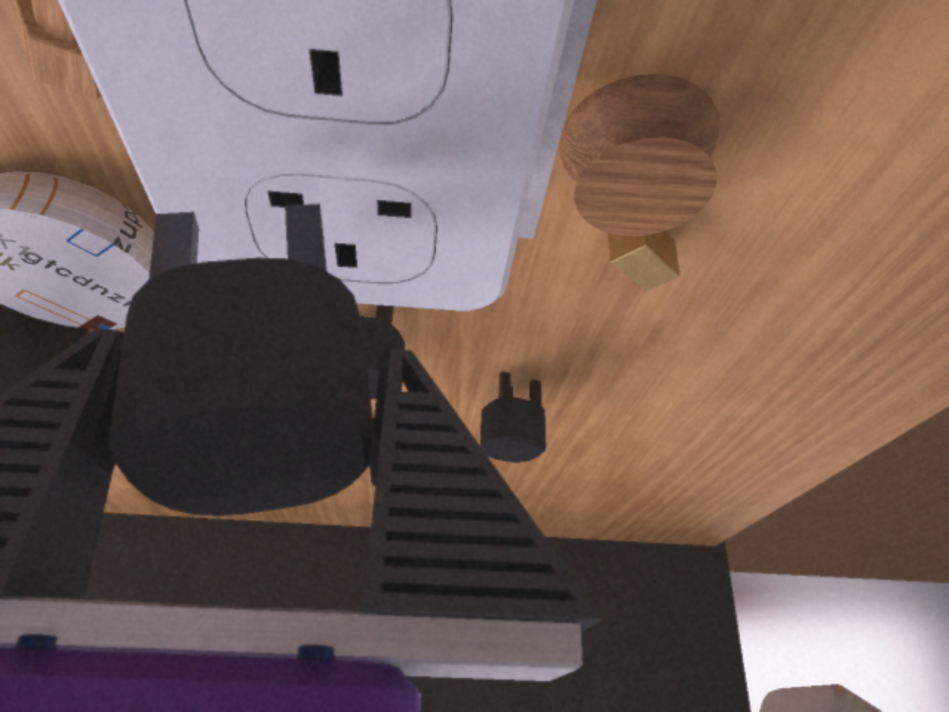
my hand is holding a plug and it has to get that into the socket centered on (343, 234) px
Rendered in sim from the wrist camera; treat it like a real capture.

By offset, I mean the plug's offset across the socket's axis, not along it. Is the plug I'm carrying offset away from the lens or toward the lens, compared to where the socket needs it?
It's offset toward the lens.
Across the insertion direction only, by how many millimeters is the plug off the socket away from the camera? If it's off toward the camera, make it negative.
-6 mm
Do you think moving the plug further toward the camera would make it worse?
Yes
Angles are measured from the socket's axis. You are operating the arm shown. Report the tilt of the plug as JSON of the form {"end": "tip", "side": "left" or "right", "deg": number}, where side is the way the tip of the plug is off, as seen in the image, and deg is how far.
{"end": "tip", "side": "left", "deg": 9.7}
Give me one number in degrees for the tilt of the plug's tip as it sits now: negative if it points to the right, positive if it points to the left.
+9.7°
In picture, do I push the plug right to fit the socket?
Yes
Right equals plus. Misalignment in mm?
-17 mm
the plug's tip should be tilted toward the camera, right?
yes
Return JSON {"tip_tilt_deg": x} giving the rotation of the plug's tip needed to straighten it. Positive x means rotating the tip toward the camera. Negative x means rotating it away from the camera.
{"tip_tilt_deg": 11.0}
